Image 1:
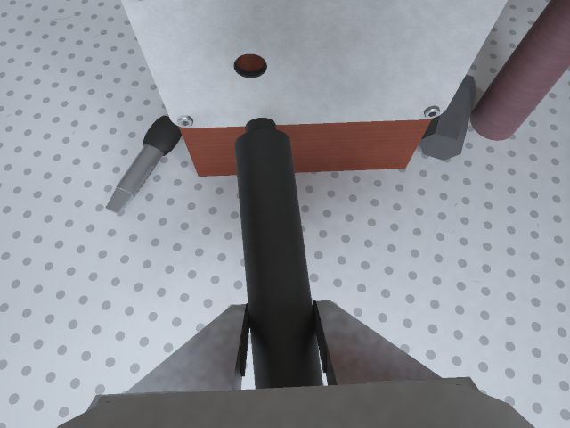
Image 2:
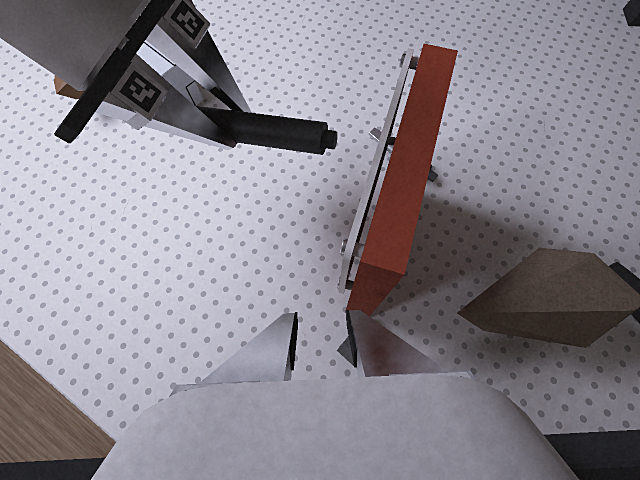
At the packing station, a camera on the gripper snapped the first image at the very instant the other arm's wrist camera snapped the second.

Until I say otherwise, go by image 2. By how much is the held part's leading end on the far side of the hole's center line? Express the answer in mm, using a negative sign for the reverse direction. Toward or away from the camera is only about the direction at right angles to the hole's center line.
-1.8
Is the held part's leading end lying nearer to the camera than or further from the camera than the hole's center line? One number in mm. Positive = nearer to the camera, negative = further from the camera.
1.8
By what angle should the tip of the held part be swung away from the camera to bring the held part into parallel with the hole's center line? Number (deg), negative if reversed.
1.3
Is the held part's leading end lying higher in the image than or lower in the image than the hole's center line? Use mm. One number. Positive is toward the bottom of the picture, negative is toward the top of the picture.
2.0
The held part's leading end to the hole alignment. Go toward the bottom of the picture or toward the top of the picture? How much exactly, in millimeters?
2.0 mm up
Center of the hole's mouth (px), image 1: [250, 66]
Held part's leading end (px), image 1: [260, 125]
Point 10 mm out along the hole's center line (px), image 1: [250, 91]
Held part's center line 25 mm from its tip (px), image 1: [269, 204]
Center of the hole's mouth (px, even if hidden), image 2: [380, 147]
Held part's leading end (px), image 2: [335, 140]
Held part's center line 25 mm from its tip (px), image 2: [289, 134]
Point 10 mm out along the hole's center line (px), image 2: [361, 142]
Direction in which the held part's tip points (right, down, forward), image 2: [0.97, 0.18, -0.17]
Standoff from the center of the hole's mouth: 23.1 mm
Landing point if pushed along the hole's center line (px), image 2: [379, 151]
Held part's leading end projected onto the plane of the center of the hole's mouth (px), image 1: [258, 65]
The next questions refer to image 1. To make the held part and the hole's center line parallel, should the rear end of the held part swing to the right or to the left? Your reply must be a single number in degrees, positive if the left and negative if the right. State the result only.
4.3
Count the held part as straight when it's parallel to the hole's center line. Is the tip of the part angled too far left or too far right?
Too far left
